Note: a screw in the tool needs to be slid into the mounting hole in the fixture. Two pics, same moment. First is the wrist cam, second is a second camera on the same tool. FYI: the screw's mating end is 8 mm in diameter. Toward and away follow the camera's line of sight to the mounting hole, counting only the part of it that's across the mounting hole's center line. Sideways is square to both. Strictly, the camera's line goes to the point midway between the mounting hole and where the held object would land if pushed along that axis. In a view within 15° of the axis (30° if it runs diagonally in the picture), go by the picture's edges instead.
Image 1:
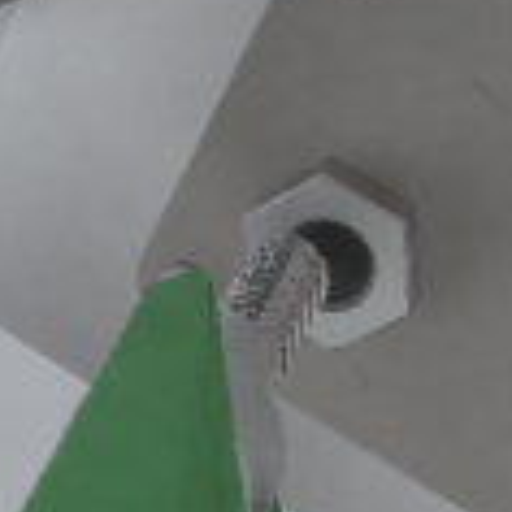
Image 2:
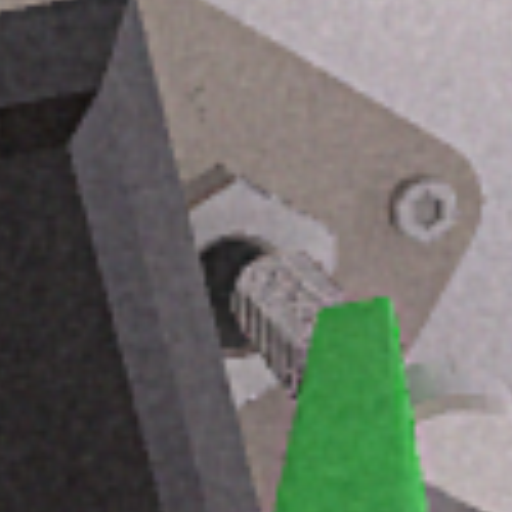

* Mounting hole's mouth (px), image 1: (326, 265)
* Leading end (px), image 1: (290, 274)
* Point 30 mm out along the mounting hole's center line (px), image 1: (236, 423)
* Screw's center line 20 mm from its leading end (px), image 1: (240, 353)
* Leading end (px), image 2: (281, 297)
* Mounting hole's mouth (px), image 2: (234, 296)
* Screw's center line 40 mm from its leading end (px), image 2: (440, 496)
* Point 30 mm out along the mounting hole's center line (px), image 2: (363, 394)
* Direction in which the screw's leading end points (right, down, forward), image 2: [-0.27, -0.31, 0.91]
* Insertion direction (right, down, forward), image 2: [-0.32, -0.21, 0.92]
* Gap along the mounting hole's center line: 2.0 mm
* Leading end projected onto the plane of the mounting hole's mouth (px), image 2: (273, 291)
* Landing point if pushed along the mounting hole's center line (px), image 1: (295, 265)

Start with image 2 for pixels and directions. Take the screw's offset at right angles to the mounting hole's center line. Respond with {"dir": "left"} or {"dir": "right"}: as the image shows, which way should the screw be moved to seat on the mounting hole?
{"dir": "left"}

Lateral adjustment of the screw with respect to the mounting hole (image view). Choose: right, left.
Left

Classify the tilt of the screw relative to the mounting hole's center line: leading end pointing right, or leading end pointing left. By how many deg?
Right, 3 deg

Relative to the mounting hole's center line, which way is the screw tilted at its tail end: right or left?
Left

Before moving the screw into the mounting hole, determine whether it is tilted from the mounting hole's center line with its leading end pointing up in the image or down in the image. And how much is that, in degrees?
Up, 5 deg

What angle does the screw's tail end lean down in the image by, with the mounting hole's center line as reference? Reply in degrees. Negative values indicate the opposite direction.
5
